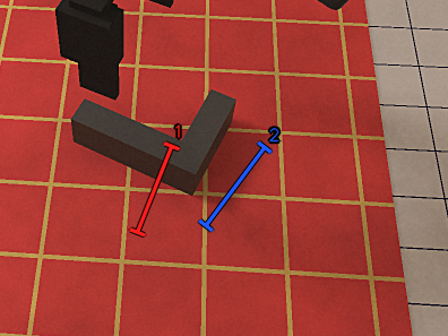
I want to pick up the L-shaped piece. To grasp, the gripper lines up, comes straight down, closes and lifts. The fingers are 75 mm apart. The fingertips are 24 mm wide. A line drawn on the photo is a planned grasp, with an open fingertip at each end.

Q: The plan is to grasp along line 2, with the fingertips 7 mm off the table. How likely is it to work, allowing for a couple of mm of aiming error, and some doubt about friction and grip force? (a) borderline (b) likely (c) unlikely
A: c
